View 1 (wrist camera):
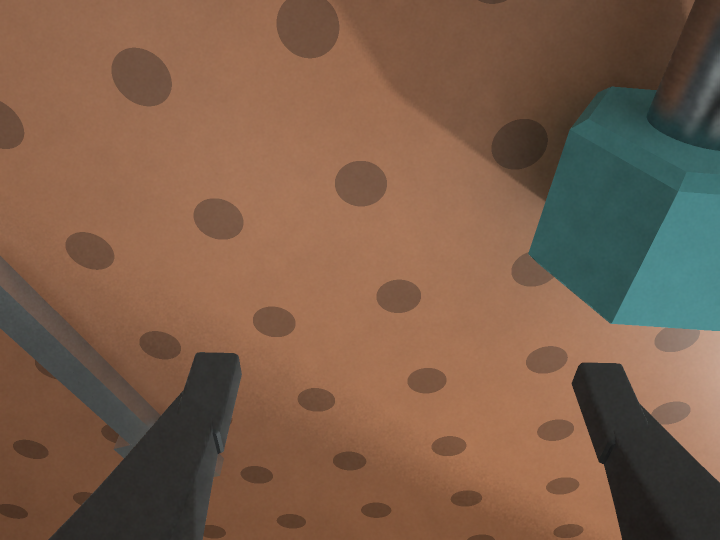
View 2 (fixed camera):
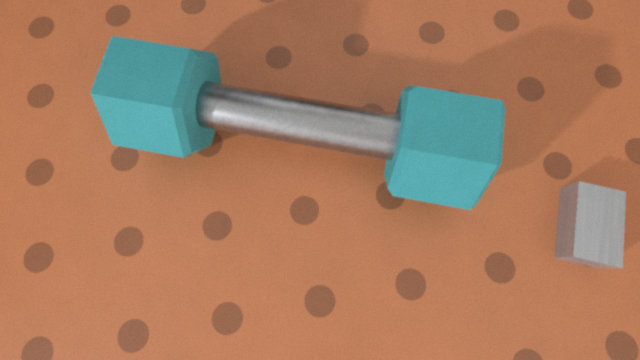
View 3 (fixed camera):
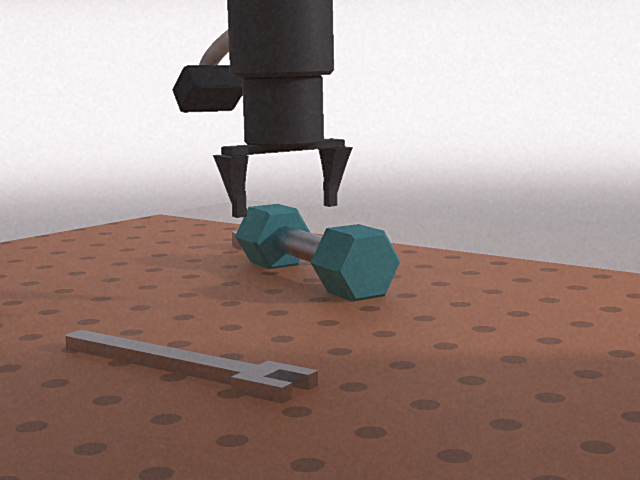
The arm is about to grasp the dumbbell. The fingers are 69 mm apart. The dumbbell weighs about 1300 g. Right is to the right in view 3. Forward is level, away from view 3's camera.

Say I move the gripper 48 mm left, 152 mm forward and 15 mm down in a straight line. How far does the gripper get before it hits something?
All the way
